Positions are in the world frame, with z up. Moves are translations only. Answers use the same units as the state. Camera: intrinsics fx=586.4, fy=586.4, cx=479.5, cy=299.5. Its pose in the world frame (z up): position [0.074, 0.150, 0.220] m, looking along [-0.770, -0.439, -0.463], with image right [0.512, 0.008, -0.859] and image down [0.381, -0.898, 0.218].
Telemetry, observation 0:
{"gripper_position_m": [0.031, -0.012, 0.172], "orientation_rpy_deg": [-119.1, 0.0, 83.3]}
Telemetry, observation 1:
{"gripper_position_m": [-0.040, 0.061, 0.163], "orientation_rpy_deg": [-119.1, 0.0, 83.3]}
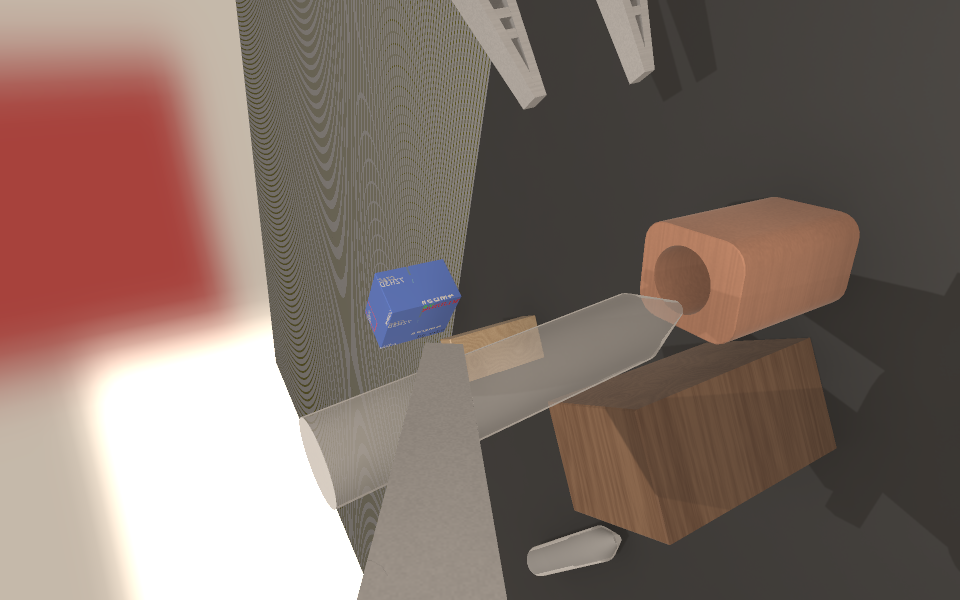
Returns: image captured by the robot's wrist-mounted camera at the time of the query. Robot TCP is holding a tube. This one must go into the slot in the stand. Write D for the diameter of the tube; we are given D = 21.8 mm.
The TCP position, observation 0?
[0.031, -0.012, 0.172]
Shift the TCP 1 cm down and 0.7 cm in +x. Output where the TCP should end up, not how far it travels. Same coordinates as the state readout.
[-0.033, 0.061, 0.153]
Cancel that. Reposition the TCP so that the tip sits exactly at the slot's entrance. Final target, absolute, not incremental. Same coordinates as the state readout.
[-0.052, 0.063, 0.147]
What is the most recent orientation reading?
[-119.1, 0.0, 83.3]
